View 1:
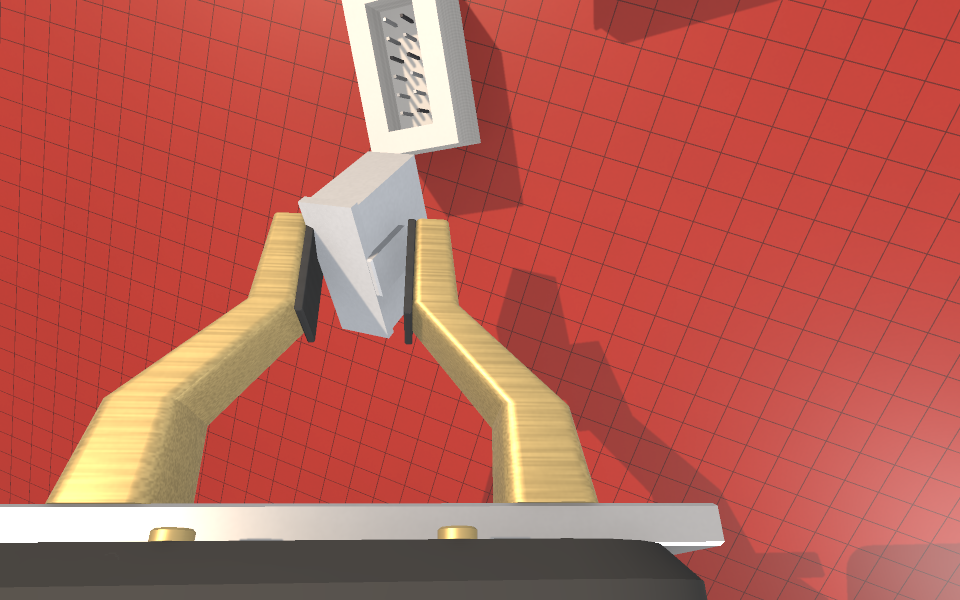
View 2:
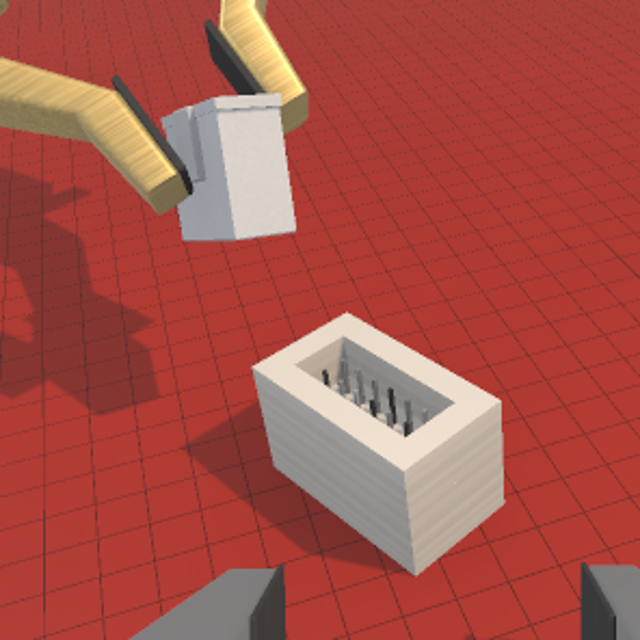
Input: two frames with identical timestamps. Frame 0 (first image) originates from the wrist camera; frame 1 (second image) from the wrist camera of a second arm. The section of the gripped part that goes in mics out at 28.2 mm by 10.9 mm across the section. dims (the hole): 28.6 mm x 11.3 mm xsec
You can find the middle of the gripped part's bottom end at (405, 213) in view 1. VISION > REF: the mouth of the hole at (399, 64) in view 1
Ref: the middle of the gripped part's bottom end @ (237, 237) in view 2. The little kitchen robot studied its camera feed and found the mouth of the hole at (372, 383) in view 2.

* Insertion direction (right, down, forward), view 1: [0.22, -0.25, 0.94]

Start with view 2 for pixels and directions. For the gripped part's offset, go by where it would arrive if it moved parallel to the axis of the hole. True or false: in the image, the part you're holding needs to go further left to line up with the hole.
False

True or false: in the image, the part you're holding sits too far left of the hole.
True

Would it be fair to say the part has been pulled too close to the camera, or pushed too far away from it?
pushed

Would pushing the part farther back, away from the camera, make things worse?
Yes

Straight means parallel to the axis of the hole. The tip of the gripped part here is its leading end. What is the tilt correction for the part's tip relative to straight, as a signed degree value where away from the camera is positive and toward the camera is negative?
+27°

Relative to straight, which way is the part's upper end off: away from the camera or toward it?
Its upper end is off away from the camera.
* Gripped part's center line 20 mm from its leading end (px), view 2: (220, 124)

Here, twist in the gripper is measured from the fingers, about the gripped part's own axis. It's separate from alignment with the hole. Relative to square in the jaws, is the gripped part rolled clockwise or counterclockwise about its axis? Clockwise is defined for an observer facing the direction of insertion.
Counterclockwise
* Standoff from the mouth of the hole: 17 mm
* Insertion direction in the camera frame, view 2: [0.06, 0.81, 0.58]
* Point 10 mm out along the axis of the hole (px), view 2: (365, 335)
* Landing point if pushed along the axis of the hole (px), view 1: (428, 205)

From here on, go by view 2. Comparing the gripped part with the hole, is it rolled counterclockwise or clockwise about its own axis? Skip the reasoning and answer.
Clockwise

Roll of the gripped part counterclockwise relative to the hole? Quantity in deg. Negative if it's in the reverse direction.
-10
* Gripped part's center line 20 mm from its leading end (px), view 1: (355, 265)
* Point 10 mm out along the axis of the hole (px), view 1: (383, 58)
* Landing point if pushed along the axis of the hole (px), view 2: (253, 313)
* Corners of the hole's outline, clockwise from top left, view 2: (294, 364), (343, 335), (455, 402), (405, 437)
